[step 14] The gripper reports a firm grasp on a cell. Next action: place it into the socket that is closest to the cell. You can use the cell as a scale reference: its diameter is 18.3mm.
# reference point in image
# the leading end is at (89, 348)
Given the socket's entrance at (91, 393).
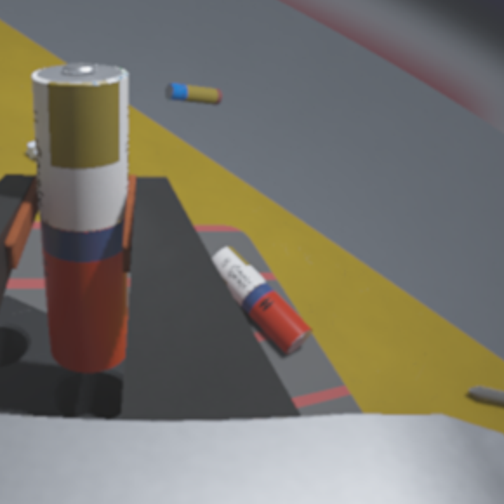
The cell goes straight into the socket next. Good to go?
Yes. It's lined up and straight, so guide it straight in.

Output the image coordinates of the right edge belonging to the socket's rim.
(130, 391)

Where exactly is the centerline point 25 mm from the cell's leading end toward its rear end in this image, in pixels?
(85, 257)

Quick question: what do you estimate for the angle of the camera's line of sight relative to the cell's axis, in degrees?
52

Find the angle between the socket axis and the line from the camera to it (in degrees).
47

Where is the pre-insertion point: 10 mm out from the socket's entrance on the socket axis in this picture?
(90, 363)

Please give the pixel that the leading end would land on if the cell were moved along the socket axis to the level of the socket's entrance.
(91, 393)

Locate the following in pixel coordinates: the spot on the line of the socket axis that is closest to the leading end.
(89, 349)
